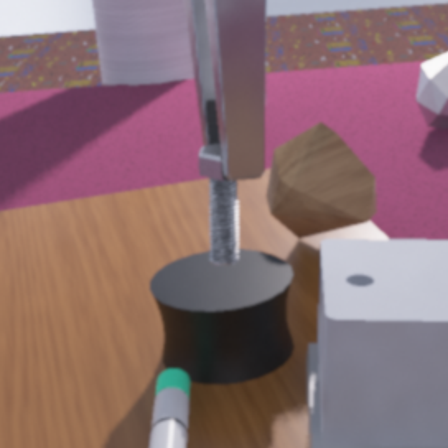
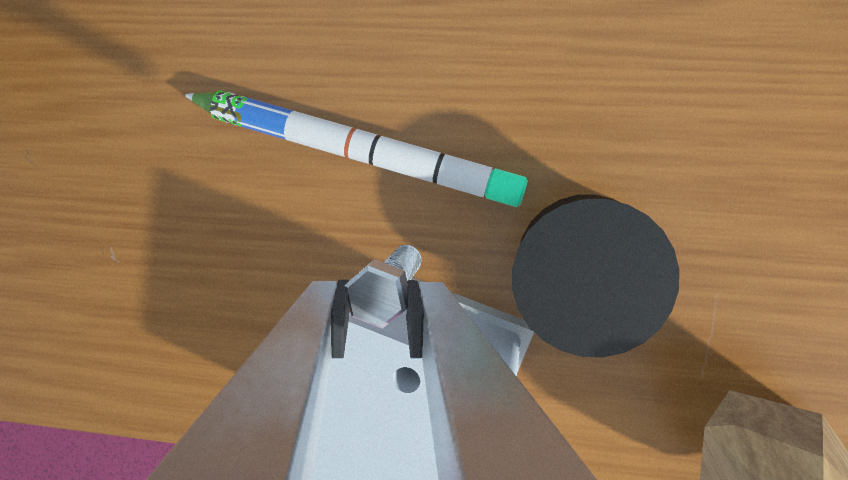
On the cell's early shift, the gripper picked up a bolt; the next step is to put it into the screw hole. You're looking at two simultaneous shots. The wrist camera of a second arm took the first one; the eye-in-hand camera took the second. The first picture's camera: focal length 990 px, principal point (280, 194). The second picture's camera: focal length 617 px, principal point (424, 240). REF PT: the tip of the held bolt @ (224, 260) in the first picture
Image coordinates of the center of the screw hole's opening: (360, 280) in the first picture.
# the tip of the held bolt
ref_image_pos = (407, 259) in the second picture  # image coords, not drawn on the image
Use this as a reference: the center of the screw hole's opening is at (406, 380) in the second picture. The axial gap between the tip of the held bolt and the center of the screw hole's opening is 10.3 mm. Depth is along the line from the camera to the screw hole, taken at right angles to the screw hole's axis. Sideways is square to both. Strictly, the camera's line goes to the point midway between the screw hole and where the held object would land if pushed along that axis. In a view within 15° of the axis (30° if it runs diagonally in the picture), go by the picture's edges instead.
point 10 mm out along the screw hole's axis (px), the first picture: (361, 248)
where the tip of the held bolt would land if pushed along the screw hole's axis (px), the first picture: (224, 293)
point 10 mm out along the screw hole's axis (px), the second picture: (398, 396)
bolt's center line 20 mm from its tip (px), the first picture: (223, 193)
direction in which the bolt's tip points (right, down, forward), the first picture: [-0.01, 0.94, 0.35]
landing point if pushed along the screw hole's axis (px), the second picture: (415, 249)
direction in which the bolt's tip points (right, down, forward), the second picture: [0.19, -0.23, 0.95]

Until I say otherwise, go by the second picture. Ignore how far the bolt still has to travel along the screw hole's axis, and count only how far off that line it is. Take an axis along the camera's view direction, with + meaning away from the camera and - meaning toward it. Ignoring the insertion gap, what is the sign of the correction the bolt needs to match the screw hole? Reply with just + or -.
+
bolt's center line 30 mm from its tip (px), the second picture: (377, 295)

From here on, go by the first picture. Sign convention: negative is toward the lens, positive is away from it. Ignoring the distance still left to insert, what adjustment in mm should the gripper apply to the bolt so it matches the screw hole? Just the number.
10.3

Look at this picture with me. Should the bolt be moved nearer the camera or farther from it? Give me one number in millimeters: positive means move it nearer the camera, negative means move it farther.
-10.3 mm
